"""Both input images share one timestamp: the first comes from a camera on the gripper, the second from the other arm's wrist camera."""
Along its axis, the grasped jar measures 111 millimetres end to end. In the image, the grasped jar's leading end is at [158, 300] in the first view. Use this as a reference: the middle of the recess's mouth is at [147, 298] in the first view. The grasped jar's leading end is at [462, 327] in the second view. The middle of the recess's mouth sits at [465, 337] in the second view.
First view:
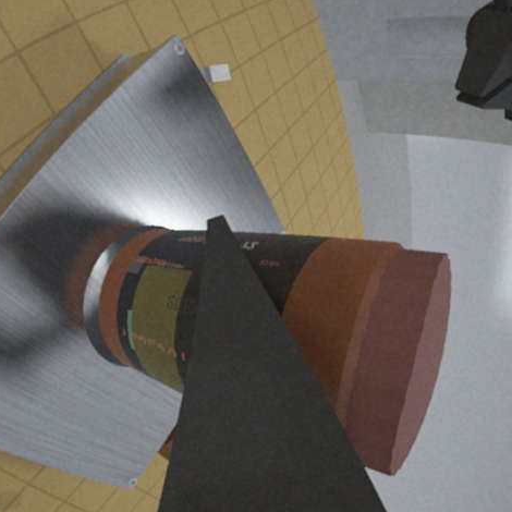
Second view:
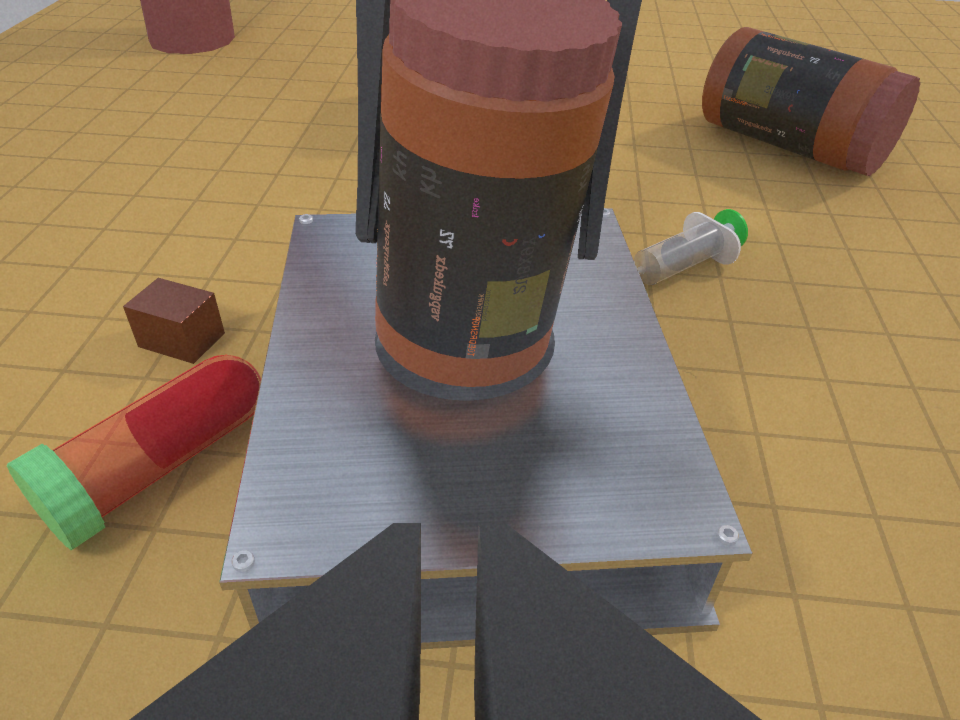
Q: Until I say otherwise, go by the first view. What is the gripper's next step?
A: Tilt the grasped jar's tail end 4 deg toward the bottom of the picture and 4 deg to the far side, pivoting on its leading end. Shift the grasped jar 1 mm to the near side. Then guide it straight in.
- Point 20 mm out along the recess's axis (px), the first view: [179, 311]
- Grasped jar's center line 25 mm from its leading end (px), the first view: [199, 311]
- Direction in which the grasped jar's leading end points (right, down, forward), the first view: [-0.64, -0.11, 0.76]
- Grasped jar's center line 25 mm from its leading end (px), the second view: [470, 272]
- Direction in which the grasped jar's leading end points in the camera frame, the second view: [-0.12, 0.71, 0.69]
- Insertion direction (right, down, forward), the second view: [-0.02, 0.75, 0.67]
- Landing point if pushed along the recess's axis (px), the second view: [462, 339]
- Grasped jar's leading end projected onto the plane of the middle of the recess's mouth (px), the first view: [150, 297]
